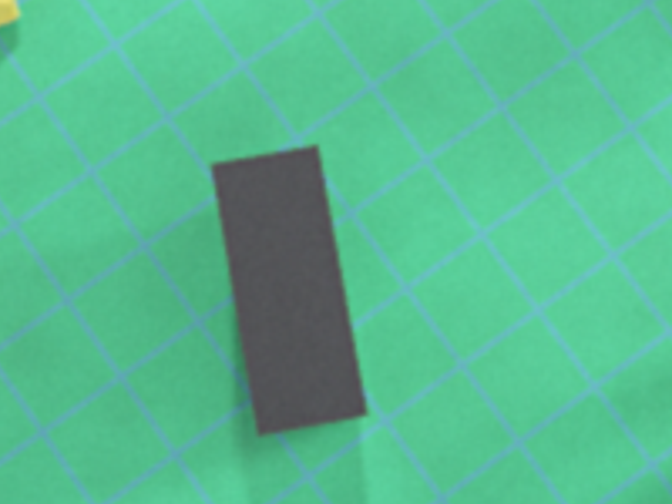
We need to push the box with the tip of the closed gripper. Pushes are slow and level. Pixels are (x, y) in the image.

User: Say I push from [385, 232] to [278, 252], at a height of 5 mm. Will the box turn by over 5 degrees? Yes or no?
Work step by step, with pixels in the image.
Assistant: In the image, it goes mostly left.
The center of mass is at [290, 301]. Projected to the push's height, it's at [292, 309].
The push's line passes above the center of mass.
Pushing left, above the center of mass, turns it counterclockwise.
Answer: Yes
